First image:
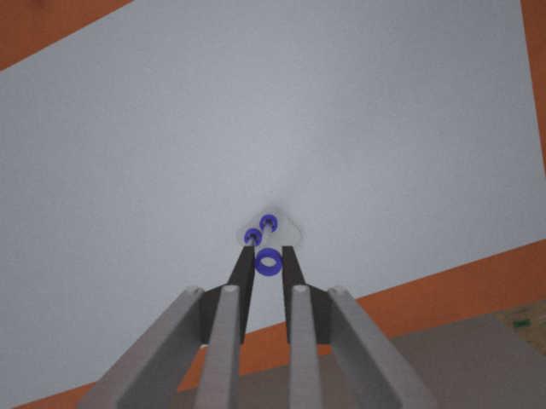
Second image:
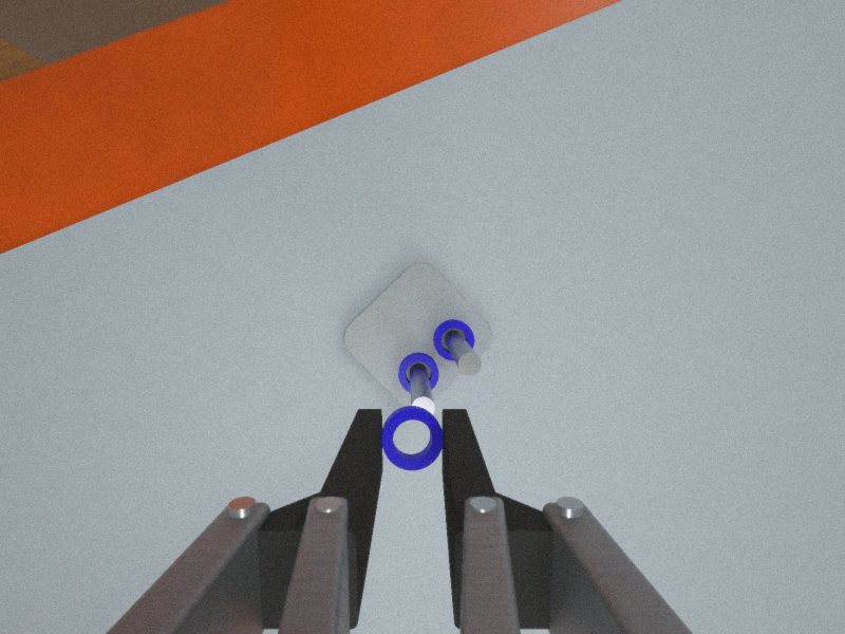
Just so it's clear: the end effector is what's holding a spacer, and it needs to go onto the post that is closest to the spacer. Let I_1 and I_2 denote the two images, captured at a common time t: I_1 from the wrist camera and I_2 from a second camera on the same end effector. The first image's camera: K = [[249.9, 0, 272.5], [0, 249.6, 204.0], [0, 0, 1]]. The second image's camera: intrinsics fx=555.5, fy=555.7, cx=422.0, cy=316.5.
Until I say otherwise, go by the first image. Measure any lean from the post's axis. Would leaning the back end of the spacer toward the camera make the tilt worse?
No
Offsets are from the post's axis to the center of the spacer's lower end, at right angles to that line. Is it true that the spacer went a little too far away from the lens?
No
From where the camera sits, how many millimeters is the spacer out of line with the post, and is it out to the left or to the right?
3.7 mm, to the right
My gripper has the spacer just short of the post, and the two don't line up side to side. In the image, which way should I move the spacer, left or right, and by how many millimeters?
Left, 3.7 mm
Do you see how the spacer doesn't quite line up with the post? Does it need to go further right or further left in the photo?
It needs to go further left.
